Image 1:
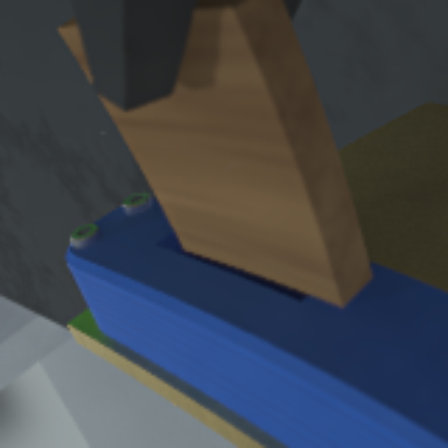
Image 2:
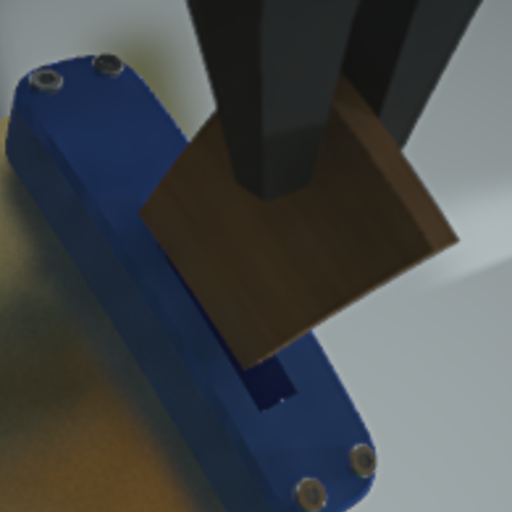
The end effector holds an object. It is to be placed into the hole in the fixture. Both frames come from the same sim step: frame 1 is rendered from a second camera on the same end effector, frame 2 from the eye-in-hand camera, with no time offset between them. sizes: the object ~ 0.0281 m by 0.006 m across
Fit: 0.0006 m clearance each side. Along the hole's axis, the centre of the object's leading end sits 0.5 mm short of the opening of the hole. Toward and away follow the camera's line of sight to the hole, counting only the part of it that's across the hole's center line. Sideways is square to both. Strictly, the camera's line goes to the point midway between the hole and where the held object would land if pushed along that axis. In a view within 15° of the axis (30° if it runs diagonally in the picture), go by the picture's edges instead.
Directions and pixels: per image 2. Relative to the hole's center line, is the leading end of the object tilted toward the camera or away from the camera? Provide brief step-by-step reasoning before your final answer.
Leading end at [205, 282]
30 mm back along its center line: [334, 164]
If it were straight, that would be at [311, 171]
The difference has a component of 22.3 px away from the camera
At about 6.07 px/mm, that's 22.3 / 6.07 = 3.7 mm
Its tail end leans asin(3.7 / 30) = 7° that way, so its leading end points toward the camera
Answer: toward
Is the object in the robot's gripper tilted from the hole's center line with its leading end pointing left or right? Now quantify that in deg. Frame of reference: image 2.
left, 2°
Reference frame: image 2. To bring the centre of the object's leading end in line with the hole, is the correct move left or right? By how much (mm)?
right, 5.7 mm
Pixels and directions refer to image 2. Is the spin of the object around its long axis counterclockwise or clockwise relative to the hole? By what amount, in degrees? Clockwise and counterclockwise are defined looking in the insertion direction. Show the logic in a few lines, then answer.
Across its leading end, its midline runs from [153, 208] to [258, 363]
Matched to the hole, that would run from [155, 207] to [256, 364]
So it's rolled about 2° counterclockwise
Answer: counterclockwise, 2°
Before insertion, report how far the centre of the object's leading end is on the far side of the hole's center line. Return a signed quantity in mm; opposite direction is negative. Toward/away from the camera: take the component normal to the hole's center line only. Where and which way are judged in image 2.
1.4
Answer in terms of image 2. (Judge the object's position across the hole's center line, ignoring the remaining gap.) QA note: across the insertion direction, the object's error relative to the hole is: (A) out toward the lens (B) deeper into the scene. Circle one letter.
B
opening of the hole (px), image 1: [238, 255]
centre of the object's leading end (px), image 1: [271, 261]
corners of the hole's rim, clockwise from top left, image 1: [154, 244], [190, 221], [339, 273], [300, 301]
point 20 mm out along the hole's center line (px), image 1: [194, 122]
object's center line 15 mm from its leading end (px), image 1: [231, 165]
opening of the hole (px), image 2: [227, 316]
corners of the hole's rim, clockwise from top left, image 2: [155, 243], [196, 227], [297, 392], [260, 413]
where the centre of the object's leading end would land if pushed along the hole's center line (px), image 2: [204, 284]
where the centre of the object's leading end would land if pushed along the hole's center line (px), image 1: [272, 265]
